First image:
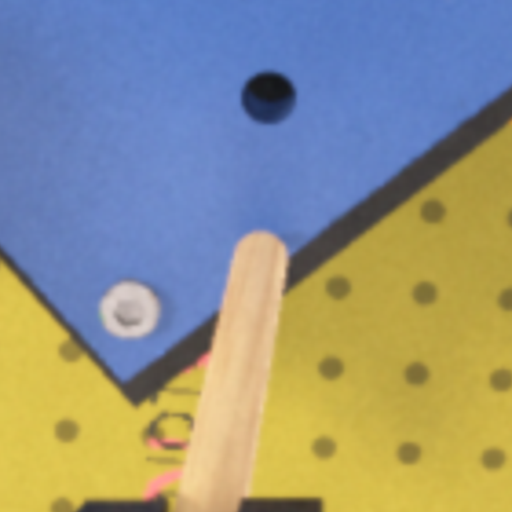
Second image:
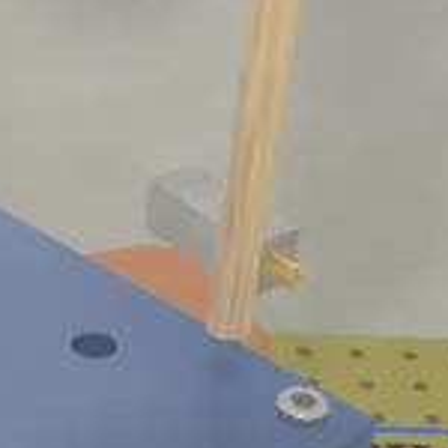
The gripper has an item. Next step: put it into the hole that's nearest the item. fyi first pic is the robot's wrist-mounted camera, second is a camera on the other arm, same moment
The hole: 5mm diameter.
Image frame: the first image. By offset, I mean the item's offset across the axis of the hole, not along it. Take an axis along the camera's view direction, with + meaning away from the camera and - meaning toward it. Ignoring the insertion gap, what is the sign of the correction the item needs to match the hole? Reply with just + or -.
-
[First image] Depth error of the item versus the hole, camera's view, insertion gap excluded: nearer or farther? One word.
farther
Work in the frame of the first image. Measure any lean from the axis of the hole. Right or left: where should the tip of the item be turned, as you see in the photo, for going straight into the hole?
left
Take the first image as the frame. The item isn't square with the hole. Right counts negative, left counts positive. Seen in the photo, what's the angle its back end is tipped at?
2°
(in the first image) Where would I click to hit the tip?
[260, 256]
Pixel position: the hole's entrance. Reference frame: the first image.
[268, 98]
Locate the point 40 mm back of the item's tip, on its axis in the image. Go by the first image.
[220, 458]
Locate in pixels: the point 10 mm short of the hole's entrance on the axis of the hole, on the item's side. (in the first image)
[265, 130]
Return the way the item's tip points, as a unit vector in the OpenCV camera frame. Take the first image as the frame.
[0.00, -0.23, 0.97]
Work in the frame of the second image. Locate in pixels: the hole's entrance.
[94, 345]
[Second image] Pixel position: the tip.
[227, 327]
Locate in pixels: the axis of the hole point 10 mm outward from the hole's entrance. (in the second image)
[100, 265]
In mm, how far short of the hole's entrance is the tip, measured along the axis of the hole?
2.6 mm
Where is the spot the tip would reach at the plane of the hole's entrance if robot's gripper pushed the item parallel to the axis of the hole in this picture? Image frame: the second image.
[224, 347]
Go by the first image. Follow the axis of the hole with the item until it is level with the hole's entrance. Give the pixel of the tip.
[261, 246]
